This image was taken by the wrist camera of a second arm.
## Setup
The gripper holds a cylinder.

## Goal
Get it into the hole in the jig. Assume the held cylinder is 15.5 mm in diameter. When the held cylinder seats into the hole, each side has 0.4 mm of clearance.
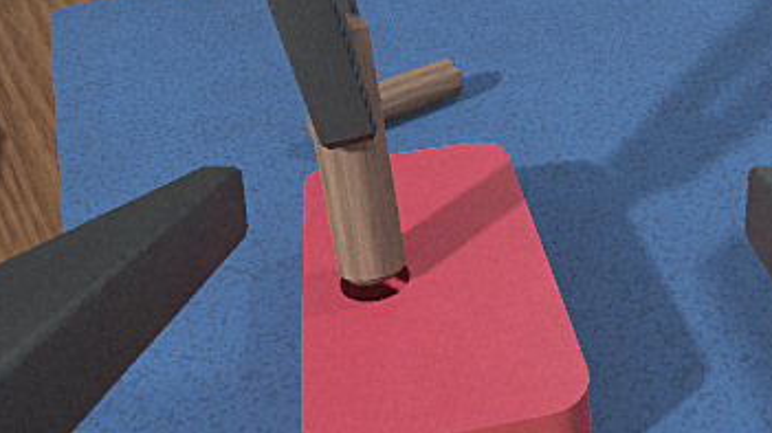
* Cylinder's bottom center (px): (373, 274)
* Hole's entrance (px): (375, 279)
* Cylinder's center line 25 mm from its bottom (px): (355, 170)
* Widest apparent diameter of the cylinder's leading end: 51 px
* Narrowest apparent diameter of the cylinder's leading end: 19 px
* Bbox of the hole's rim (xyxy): [339, 258, 410, 302]
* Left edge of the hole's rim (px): (339, 286)
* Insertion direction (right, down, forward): [0.05, 0.84, 0.54]
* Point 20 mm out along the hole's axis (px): (361, 207)
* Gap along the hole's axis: 2 mm
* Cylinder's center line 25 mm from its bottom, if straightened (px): (356, 182)
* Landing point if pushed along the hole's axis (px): (375, 279)
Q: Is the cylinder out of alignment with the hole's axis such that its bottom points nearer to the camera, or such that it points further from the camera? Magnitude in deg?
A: Nearer, 15°
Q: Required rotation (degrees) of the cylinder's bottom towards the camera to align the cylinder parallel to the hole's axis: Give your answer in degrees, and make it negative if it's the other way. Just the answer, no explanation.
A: -15
